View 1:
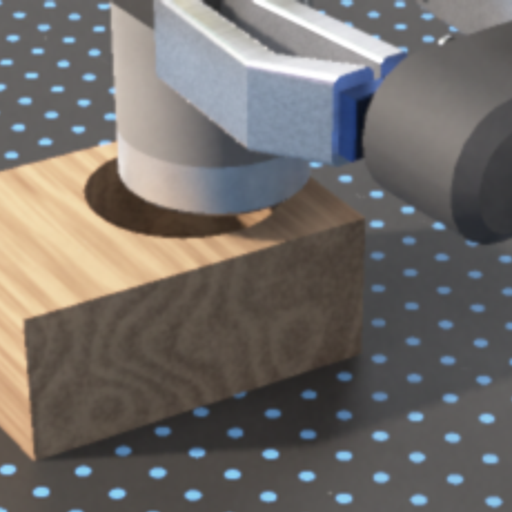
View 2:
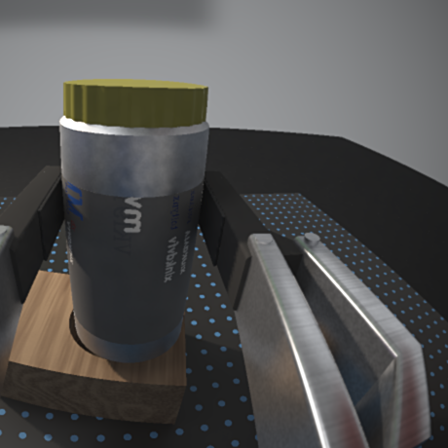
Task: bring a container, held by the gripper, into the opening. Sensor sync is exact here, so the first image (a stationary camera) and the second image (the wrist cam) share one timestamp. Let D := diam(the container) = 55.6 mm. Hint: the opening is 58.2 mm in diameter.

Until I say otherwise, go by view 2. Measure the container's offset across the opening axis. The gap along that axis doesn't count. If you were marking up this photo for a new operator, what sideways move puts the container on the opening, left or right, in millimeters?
Left, 5 mm
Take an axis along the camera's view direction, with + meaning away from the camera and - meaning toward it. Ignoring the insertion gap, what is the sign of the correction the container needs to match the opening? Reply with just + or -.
+
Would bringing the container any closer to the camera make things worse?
Yes
